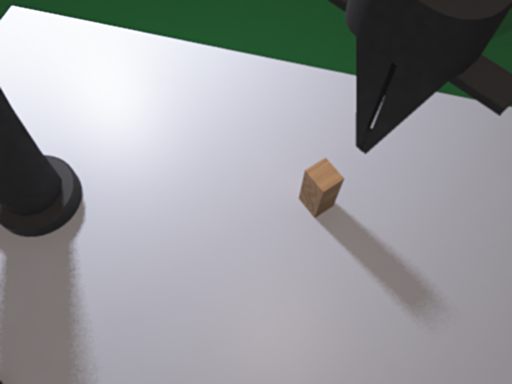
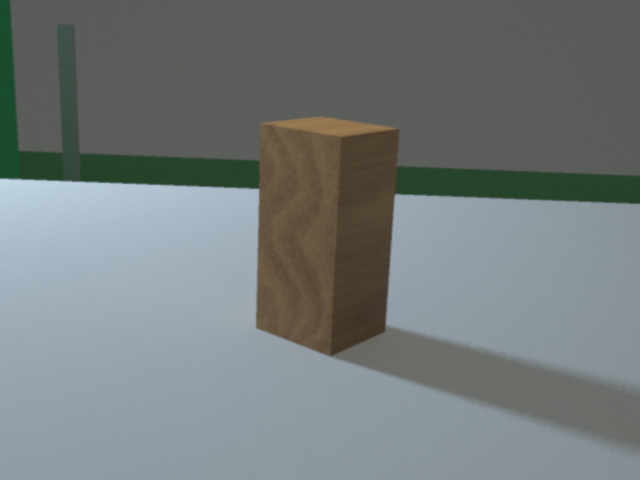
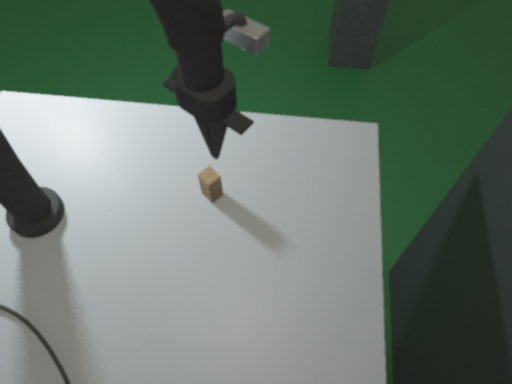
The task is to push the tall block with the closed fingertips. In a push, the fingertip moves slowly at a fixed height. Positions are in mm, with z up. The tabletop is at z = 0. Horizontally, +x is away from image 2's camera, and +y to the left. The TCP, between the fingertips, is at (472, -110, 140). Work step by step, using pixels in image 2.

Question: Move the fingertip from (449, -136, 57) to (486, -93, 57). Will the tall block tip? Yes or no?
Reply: Center of mass: (325, 231)
Path: (535, 177) to (346, 144)
The push is 57 mm up, and the edge of the base is 14 mm past the center of mass.
Tipping takes table friction over about 0.2, and most tables have more.
Answer: Yes
